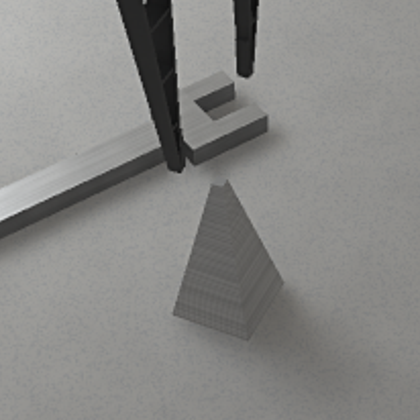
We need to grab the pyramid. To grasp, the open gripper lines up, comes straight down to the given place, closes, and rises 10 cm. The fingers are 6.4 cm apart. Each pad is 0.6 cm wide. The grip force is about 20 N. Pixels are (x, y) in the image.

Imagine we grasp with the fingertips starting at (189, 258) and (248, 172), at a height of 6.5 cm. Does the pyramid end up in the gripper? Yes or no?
Yes
